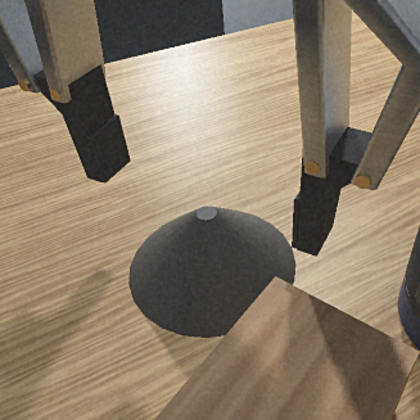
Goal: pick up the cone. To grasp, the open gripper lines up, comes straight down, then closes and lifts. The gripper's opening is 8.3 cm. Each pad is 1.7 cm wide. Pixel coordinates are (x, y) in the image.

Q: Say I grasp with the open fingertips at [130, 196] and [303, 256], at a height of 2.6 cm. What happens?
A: It slips out of the fingers as they lift.
